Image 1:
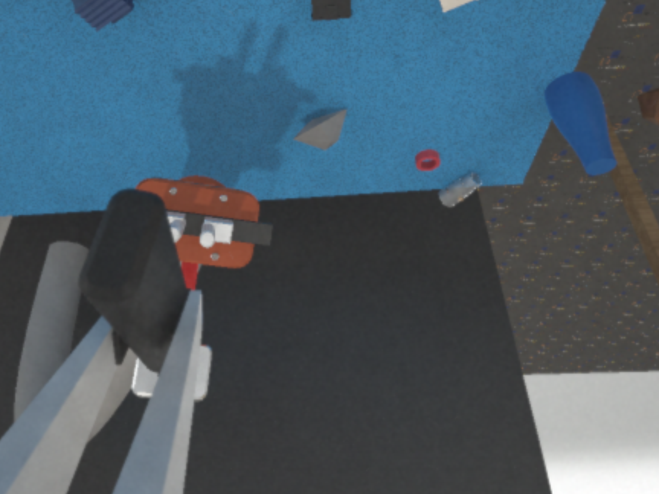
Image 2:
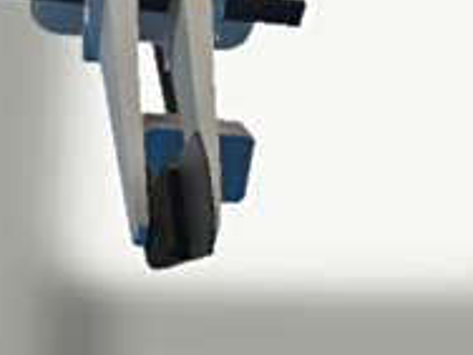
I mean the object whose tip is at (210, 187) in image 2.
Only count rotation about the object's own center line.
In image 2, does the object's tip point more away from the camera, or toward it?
Toward
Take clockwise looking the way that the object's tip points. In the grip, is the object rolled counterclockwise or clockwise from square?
Clockwise
